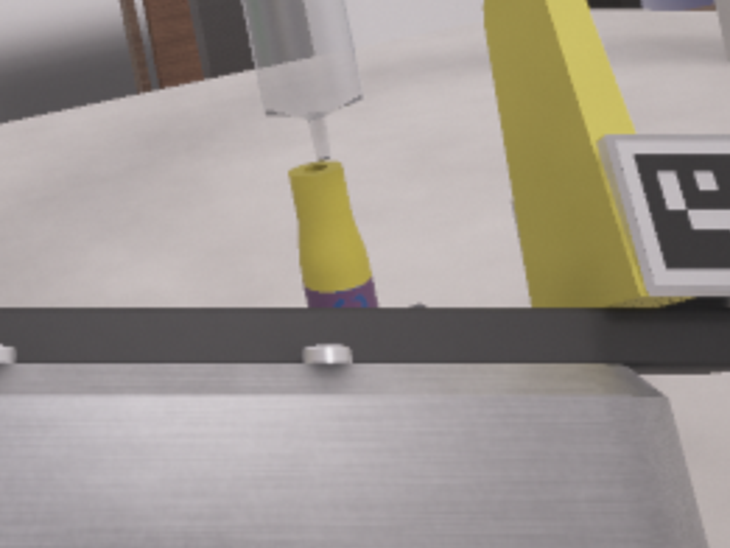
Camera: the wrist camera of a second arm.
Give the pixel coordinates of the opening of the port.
[315, 168]

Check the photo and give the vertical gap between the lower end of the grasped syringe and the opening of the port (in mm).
2.6 mm

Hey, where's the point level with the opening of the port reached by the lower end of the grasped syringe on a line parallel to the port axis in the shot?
[326, 169]

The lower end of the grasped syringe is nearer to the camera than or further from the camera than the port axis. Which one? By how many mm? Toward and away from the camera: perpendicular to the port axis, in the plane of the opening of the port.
Hard to tell from this view: probably between 8.0 mm nearer and 3.0 mm further. I'd look again from closer, or from another side.

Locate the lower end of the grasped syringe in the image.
[324, 158]

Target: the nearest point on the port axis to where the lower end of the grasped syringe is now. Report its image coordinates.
[312, 157]

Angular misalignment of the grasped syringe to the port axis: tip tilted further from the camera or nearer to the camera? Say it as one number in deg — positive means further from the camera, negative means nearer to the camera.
-2
